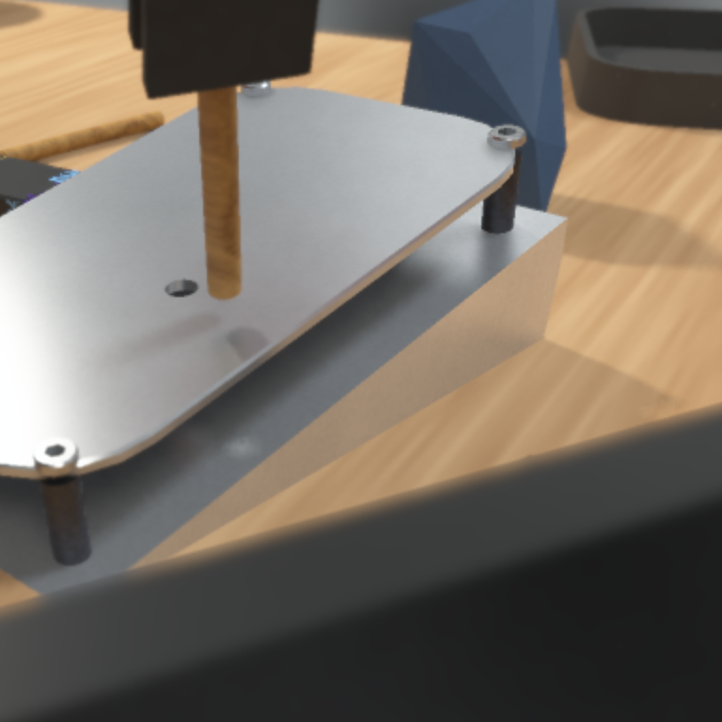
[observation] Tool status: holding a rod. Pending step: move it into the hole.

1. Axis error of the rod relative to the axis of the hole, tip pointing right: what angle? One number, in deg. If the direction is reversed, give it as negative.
0
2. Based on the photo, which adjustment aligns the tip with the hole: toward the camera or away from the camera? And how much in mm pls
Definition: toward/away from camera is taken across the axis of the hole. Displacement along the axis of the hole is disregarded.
away, 8 mm
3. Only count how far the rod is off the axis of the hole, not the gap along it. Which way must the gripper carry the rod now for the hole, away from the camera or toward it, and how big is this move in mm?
Away from the camera, 8 mm.
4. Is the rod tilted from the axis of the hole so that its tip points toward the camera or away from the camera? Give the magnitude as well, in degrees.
away, 10°
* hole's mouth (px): (181, 288)
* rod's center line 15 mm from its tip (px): (221, 198)
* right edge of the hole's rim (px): (198, 286)
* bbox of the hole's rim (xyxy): [164, 279, 198, 296]
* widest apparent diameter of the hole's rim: 34 px
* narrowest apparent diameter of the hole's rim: 17 px
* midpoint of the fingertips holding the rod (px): (216, 58)
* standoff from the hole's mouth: 3 mm
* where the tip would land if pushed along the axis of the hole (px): (226, 314)
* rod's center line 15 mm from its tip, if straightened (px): (219, 187)
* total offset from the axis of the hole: 10 mm
